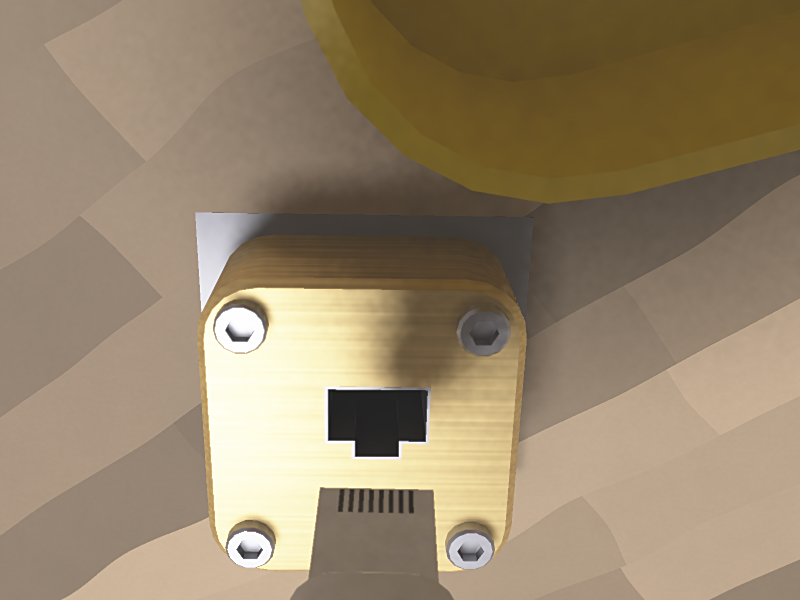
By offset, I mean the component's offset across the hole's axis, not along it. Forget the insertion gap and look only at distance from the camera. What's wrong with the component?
Too far from the camera.

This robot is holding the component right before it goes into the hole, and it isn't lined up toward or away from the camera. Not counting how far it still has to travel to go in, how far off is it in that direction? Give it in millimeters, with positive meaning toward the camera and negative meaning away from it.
-2 mm

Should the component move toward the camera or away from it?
toward

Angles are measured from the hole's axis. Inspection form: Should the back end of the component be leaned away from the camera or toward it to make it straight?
The back end should be leaned 5° toward the camera.
